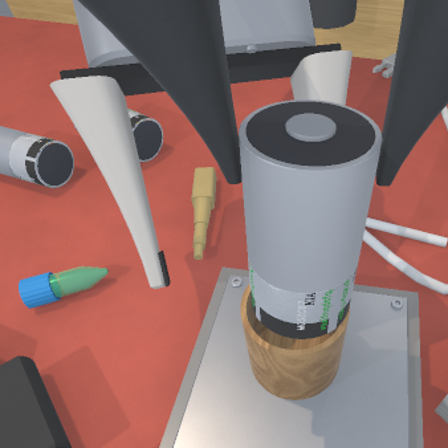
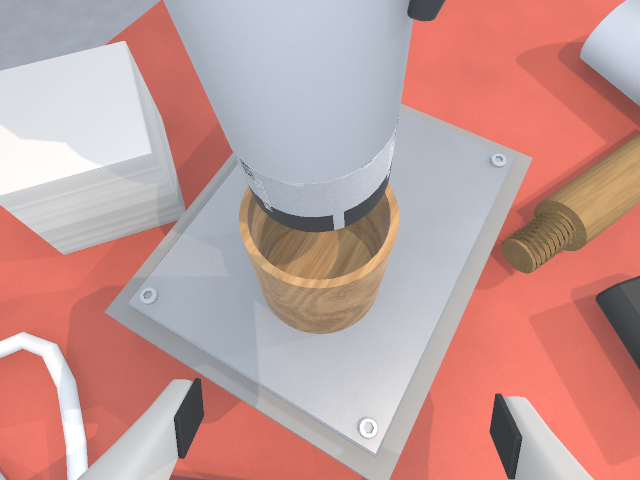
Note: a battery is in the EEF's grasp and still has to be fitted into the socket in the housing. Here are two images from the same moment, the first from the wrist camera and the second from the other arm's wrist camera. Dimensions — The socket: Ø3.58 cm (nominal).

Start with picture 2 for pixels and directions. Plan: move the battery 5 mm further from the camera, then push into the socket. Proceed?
No. That move goes the wrong way. Tilt the battery's top 4° to the right and 5° further from the camera, pivoting on its tip. Shift the battery 5 mm nearer to the camera. Then push it straight in.
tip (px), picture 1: x=300, y=298
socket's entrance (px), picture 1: x=295, y=305
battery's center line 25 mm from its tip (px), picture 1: x=303, y=244
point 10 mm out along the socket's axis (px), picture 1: x=295, y=289
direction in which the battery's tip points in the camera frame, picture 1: [-0.03, 0.70, 0.71]
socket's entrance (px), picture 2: x=318, y=212
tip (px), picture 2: x=318, y=167
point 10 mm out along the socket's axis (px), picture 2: x=318, y=191
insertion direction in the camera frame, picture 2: [0.01, 0.44, 0.90]
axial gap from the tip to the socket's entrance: 12 mm
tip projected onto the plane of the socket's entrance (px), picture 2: x=319, y=194
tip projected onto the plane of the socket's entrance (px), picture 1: x=300, y=316
